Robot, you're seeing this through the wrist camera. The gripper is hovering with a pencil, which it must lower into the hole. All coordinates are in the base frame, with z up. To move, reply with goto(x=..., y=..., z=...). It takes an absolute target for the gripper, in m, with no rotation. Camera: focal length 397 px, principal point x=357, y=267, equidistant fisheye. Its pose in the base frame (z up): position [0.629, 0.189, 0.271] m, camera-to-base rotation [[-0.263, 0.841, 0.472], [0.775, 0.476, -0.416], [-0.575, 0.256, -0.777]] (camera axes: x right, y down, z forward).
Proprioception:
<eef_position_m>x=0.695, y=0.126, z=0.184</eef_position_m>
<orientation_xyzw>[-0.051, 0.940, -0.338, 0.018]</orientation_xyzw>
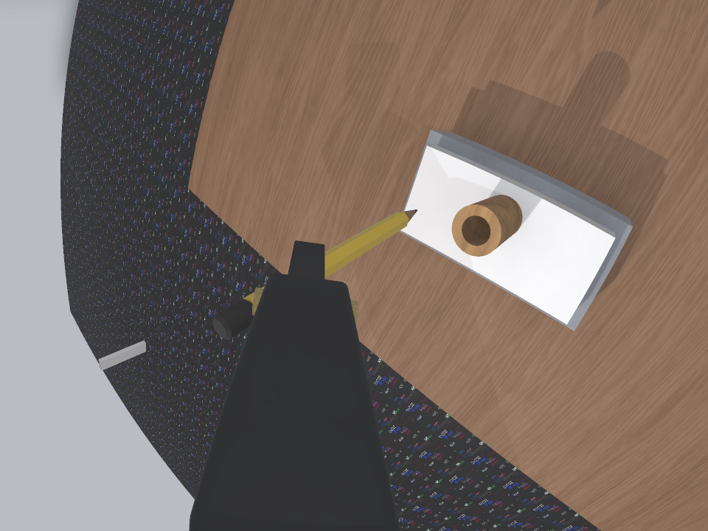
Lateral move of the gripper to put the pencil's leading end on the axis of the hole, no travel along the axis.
goto(x=0.698, y=0.150, z=0.184)
